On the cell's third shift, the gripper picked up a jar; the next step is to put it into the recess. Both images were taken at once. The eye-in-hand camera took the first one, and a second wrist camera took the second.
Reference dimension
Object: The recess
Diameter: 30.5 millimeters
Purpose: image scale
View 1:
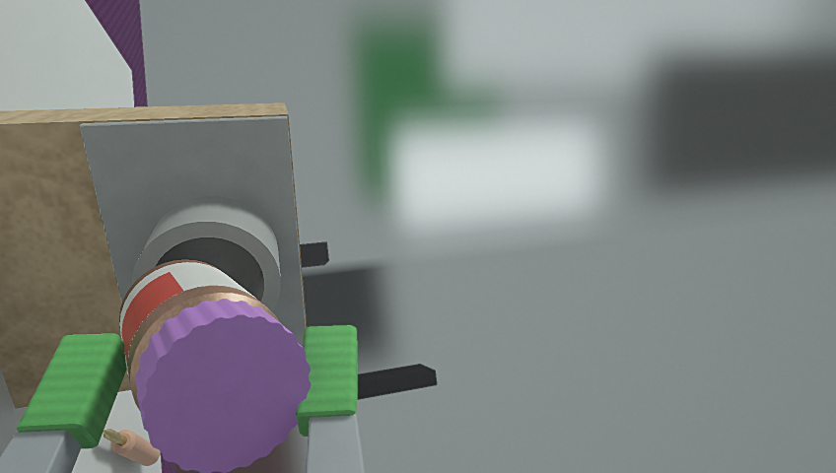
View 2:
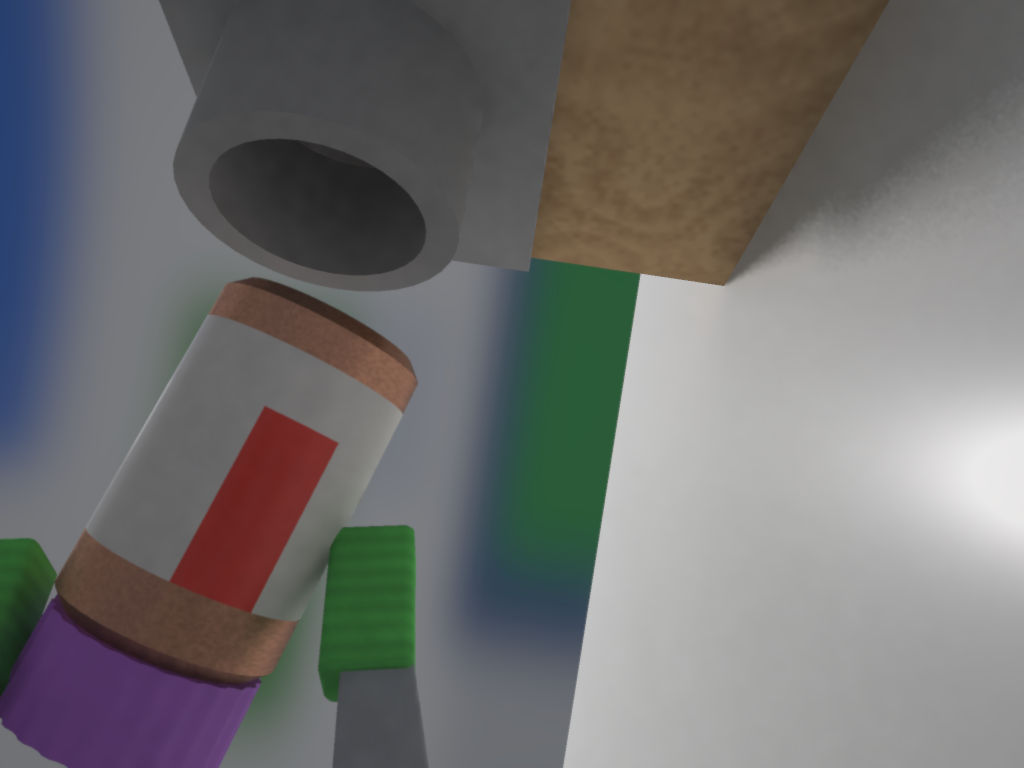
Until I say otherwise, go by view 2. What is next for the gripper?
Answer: Swing the jar's rear end 13 degrees to the right and 17 degrees toward the viewer, pivoting on its leading end. Shift the jar 5.2 mm to the left. Then push it straight in.

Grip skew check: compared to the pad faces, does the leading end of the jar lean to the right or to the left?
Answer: right
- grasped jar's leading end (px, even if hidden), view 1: (182, 312)
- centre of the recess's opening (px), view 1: (209, 286)
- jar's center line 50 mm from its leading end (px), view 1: (224, 380)
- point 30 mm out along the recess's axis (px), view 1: (198, 343)
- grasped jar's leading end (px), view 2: (330, 324)
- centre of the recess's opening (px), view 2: (319, 215)
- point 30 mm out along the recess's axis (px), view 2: (264, 408)
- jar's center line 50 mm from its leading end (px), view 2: (138, 682)
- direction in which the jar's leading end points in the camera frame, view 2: [0.42, -0.88, 0.21]
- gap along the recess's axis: 16.3 mm
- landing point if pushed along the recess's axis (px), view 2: (356, 226)
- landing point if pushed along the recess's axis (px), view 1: (189, 284)

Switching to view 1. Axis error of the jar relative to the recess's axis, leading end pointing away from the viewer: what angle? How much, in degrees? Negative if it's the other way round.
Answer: 17

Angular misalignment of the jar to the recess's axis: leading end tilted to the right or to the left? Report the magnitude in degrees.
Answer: left, 12 degrees

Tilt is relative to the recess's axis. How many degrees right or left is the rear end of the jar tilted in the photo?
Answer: 12° right.
